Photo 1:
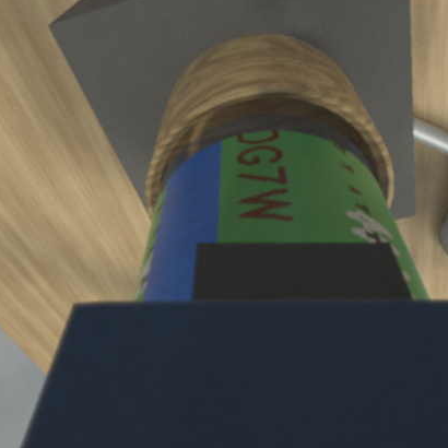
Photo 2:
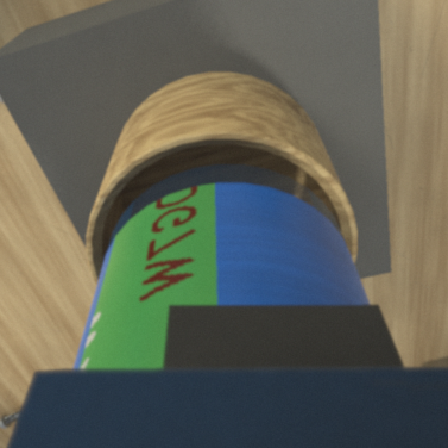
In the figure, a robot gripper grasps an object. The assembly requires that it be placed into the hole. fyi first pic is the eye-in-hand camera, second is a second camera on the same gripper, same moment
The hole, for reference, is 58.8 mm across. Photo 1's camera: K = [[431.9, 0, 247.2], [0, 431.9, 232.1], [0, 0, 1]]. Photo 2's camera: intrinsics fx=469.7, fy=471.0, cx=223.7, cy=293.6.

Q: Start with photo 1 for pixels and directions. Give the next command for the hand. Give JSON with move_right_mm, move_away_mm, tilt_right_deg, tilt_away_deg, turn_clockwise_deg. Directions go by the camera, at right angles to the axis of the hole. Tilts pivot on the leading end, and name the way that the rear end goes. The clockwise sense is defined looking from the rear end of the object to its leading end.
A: {"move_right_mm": 0.9, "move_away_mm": 0.4, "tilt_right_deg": 0, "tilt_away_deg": 0, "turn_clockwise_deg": 0}
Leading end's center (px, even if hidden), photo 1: [266, 210]
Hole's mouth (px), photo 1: [269, 206]
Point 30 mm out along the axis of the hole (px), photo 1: [279, 290]
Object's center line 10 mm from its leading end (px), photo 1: [269, 235]
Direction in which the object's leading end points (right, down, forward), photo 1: [-0.02, -0.64, 0.76]
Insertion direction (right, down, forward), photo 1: [-0.03, -0.64, 0.77]
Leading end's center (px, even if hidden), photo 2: [226, 270]
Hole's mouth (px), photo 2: [222, 264]
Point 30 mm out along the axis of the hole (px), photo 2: [225, 356]
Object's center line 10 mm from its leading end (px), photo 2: [227, 297]
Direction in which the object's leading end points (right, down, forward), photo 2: [-0.02, -0.64, 0.76]
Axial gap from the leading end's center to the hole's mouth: 2 mm
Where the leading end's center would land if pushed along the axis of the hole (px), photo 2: [226, 265]
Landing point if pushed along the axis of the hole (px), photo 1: [266, 206]
